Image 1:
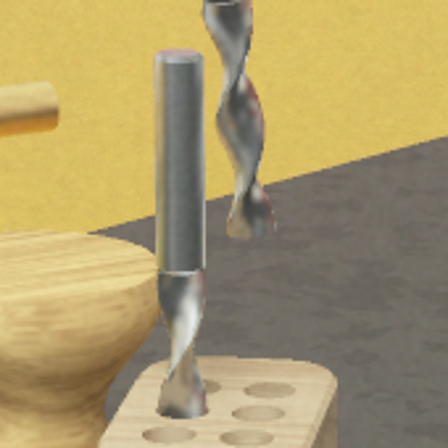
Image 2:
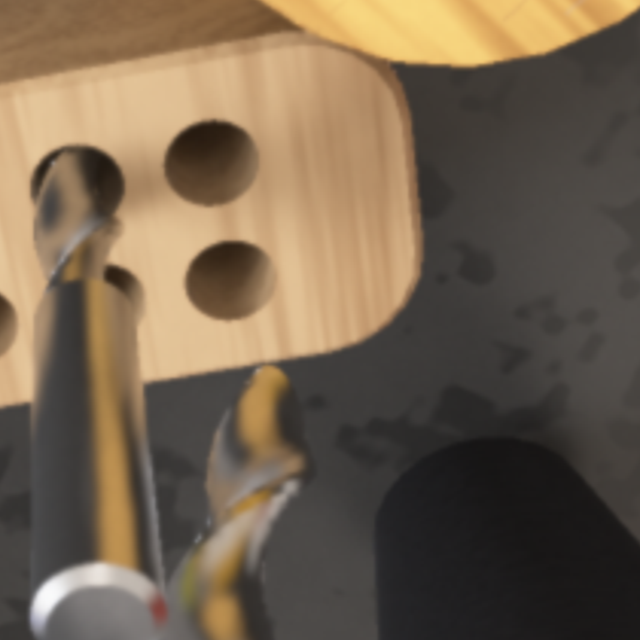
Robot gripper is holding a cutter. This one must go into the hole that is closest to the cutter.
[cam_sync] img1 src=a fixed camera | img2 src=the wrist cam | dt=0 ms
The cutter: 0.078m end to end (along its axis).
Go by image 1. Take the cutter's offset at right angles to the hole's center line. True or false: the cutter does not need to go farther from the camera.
True
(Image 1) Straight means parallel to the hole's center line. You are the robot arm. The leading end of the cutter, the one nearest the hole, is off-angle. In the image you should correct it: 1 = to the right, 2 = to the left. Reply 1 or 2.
2
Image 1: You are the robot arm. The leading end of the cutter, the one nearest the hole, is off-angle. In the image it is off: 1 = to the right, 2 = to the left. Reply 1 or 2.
1
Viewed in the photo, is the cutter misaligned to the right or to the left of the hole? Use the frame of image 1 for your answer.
Left
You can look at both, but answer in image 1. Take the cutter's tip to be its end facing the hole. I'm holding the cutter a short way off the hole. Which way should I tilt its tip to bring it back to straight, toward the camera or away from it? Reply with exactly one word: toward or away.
toward
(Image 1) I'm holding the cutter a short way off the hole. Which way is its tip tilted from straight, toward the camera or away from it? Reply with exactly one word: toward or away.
away
